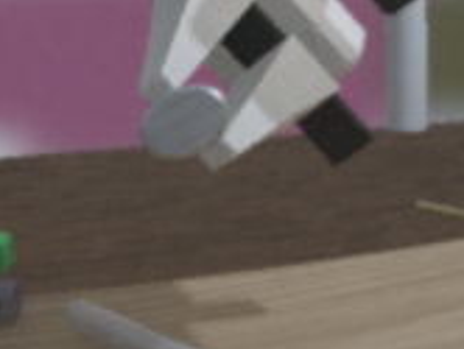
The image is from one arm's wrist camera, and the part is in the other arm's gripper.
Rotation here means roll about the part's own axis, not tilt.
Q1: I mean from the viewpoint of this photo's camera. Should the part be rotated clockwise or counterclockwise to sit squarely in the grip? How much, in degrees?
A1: 15 degrees counterclockwise
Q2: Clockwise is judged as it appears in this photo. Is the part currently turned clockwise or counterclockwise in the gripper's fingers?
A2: clockwise
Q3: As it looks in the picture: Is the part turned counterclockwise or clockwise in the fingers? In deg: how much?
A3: 15 degrees clockwise
